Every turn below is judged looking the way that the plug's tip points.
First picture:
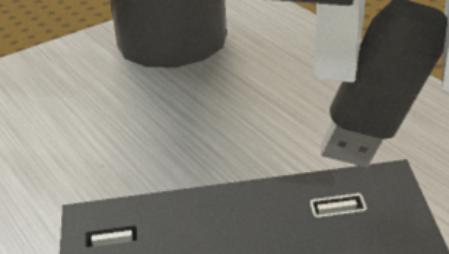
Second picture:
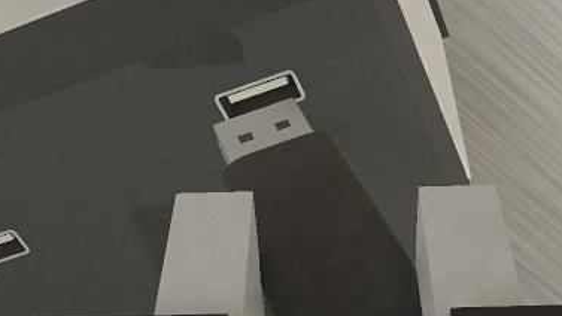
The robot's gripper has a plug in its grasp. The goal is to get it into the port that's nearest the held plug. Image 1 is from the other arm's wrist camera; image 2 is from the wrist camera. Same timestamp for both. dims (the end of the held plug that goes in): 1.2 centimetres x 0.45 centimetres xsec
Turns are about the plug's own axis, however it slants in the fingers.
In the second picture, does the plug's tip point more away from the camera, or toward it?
Away
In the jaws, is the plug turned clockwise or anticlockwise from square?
Anticlockwise
